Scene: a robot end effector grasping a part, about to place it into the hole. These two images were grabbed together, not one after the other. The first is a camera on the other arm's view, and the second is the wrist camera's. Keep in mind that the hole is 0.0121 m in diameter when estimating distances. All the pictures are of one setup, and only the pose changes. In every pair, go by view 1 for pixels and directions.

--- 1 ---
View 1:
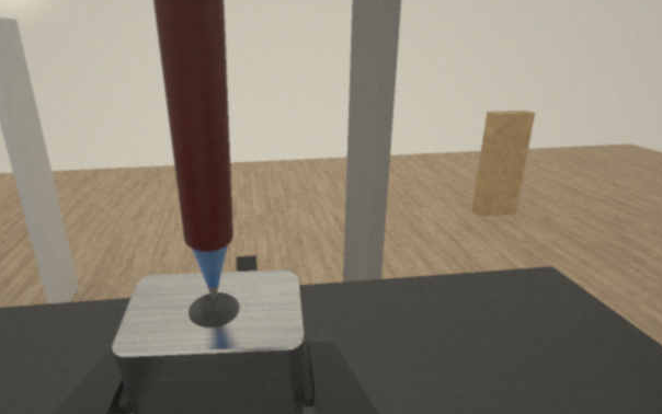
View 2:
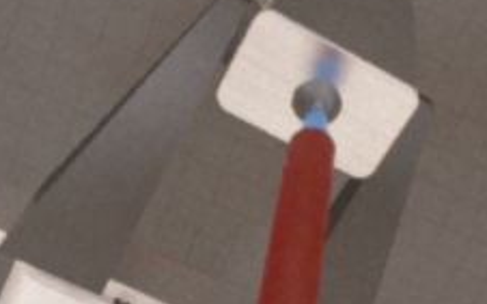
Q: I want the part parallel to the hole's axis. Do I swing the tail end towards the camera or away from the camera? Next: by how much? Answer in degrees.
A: Away, 7°
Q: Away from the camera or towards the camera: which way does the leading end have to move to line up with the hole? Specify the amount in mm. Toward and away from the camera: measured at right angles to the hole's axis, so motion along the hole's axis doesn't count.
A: Towards, 1.6 mm
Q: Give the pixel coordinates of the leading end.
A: (214, 296)
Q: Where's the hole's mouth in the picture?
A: (214, 309)
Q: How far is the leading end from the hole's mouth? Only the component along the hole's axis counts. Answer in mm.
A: 2.4 mm

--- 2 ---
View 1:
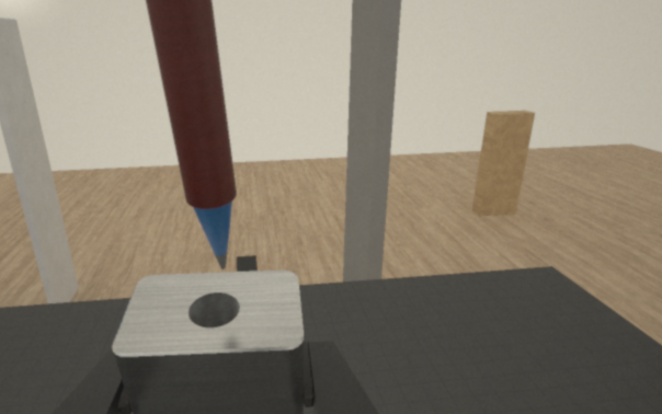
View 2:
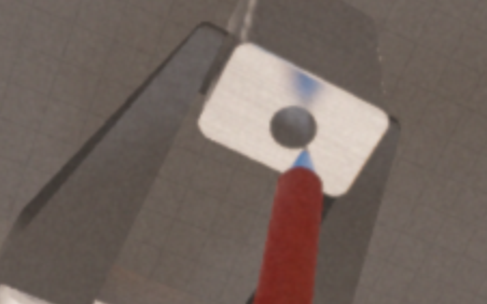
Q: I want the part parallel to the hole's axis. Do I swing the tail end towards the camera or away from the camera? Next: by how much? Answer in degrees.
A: Away, 1°
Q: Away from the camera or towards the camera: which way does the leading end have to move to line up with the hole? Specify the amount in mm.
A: Towards, 1.0 mm
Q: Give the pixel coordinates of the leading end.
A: (223, 267)
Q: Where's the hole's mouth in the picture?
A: (214, 309)
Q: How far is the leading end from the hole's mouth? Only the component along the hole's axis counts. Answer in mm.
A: 10.9 mm

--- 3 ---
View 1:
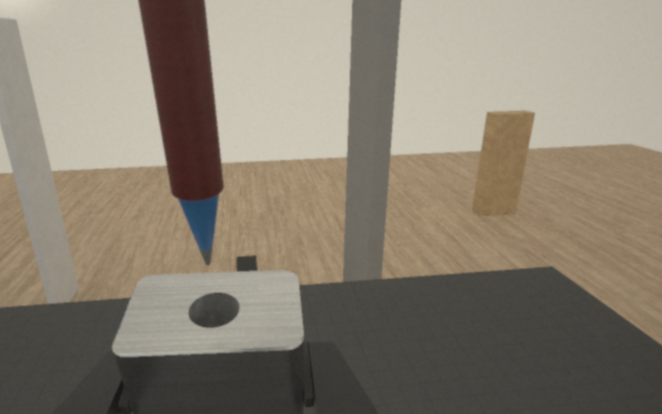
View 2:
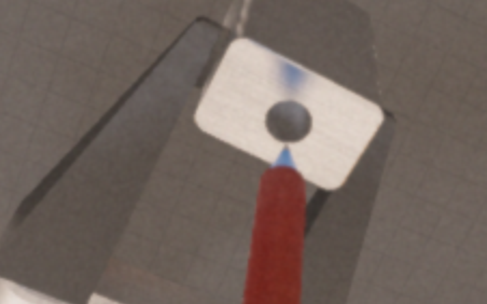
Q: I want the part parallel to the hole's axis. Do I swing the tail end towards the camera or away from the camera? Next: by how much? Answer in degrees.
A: 0°
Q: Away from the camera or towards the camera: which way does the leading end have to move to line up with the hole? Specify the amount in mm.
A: 0.0 mm
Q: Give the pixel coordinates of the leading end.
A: (208, 264)
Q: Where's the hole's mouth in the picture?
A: (214, 309)
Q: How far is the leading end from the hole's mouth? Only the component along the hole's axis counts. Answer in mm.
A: 13.3 mm

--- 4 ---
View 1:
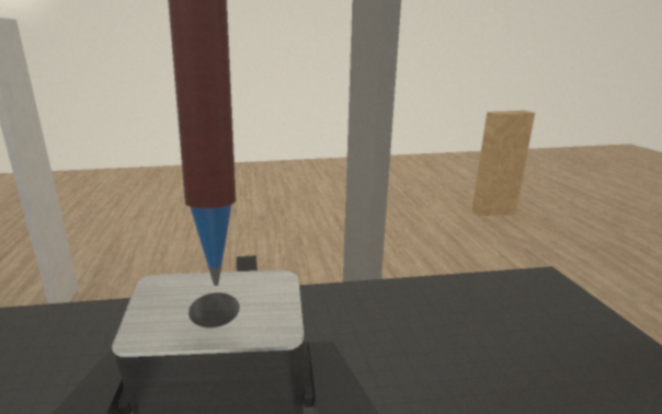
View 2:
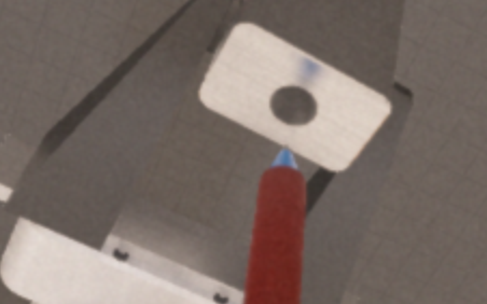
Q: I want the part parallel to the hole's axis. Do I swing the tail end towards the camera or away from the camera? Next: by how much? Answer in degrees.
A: Towards, 13°
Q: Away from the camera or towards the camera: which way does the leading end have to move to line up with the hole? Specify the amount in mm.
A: Away, 4.1 mm
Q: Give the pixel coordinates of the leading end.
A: (216, 284)
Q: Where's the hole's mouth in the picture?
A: (214, 309)
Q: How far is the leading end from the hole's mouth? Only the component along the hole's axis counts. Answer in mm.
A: 10.5 mm

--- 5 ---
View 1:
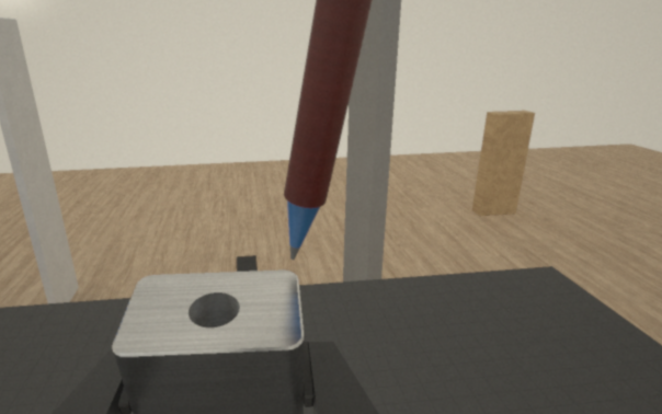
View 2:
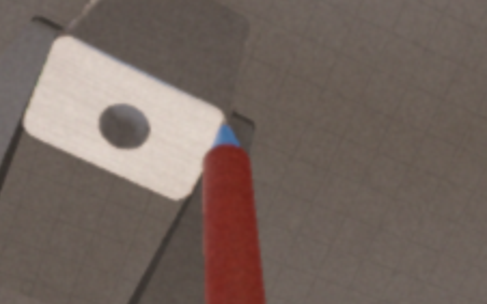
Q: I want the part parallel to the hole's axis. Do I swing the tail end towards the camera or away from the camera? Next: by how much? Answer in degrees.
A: Away, 2°
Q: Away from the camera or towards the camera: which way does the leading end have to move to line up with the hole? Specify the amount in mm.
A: Towards, 12.8 mm
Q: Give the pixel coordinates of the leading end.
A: (292, 258)
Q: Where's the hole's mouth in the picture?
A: (214, 309)
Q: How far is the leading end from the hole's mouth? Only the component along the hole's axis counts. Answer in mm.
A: 3.5 mm

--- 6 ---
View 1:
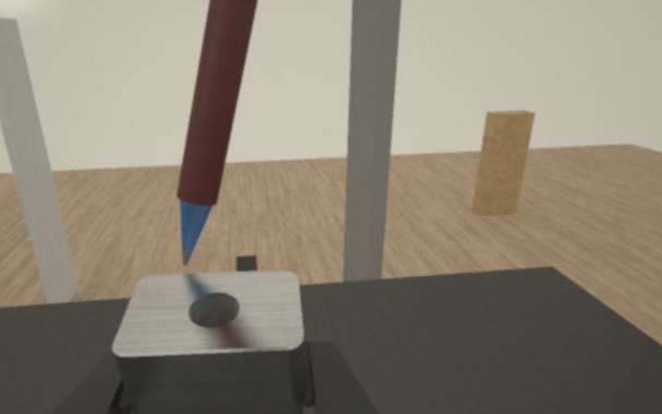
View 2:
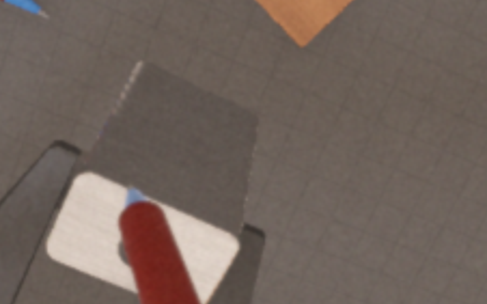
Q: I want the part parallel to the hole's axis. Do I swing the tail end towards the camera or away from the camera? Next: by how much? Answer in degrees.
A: Towards, 9°
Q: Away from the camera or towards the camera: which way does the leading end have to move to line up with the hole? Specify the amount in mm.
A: Towards, 18.0 mm
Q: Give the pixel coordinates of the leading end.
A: (184, 264)
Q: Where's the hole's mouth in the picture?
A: (214, 309)
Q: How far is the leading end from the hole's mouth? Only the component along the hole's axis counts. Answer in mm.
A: 1.1 mm
